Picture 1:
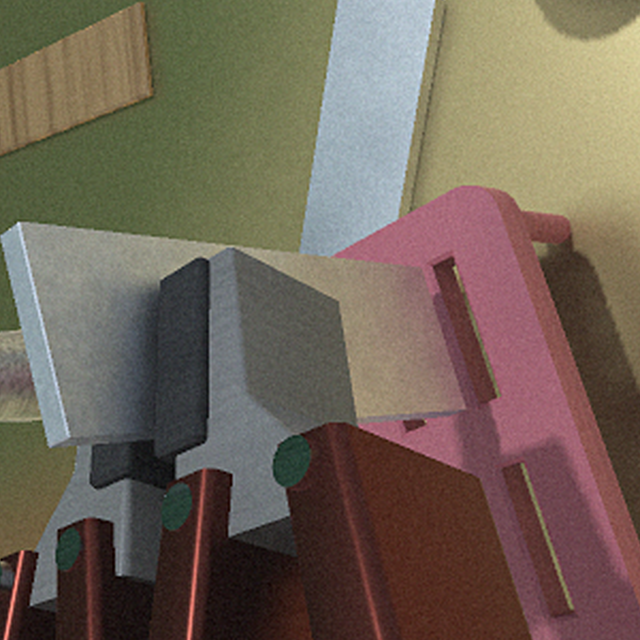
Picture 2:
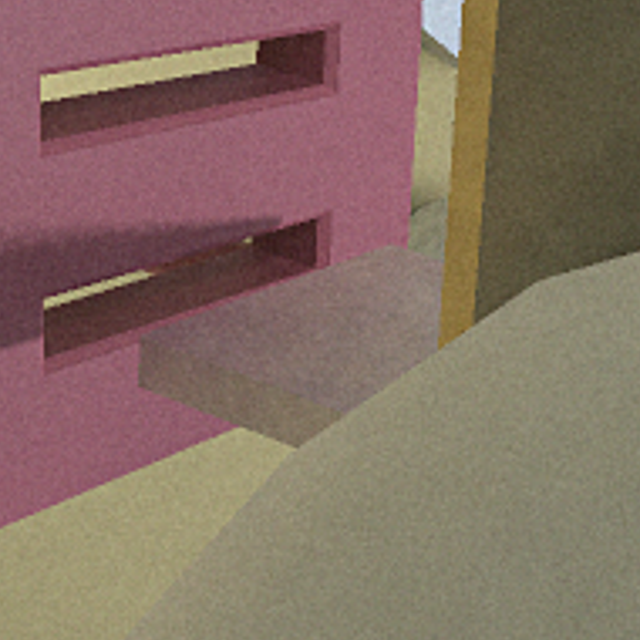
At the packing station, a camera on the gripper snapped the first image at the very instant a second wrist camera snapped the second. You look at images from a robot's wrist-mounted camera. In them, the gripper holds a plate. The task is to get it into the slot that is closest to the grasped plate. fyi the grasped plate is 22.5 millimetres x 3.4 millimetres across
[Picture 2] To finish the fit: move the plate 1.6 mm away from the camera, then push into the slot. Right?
No. Swing the plate's tail end 2.4° towards the camera, pivoting on its tip. Then make that move, and slide it straight in.
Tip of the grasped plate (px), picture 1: [434, 341]
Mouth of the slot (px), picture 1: [463, 330]
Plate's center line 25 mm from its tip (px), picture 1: [334, 339]
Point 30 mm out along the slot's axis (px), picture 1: [345, 334]
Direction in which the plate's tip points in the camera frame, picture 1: [0.67, -0.02, 0.74]
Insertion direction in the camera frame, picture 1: [0.68, -0.06, 0.73]
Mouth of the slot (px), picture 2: [200, 285]
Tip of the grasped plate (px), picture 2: [273, 308]
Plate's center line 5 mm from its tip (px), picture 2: [336, 331]
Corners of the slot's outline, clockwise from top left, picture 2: [51, 302], [325, 220], [323, 270], [52, 362]
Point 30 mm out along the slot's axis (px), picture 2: [574, 419]
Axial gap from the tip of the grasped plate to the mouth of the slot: 7.4 mm
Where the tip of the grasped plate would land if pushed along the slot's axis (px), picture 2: [185, 276]
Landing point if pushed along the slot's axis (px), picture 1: [461, 340]
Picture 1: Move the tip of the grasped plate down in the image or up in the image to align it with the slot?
Up
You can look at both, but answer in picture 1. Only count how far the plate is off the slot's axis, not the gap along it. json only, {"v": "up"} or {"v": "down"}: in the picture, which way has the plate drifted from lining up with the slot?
{"v": "down"}
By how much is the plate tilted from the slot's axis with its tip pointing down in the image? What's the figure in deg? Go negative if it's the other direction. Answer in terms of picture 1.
2.3
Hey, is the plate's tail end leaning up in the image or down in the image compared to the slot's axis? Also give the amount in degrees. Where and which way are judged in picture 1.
2.3° up
